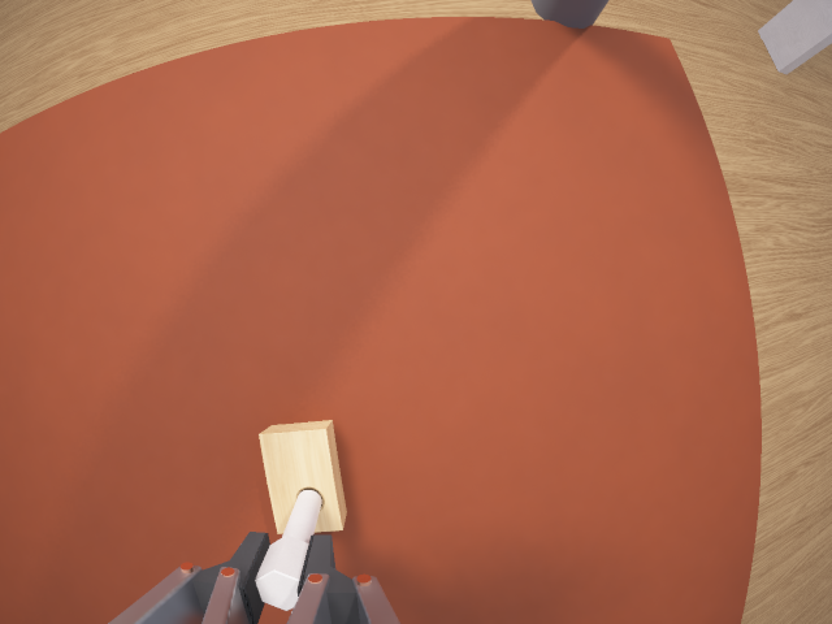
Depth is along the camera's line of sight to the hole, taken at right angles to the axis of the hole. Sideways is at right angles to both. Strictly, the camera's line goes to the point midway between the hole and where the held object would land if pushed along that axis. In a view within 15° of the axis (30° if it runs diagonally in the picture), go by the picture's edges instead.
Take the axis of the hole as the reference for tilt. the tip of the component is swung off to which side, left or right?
left
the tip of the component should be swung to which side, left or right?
right
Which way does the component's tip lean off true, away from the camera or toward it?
Toward
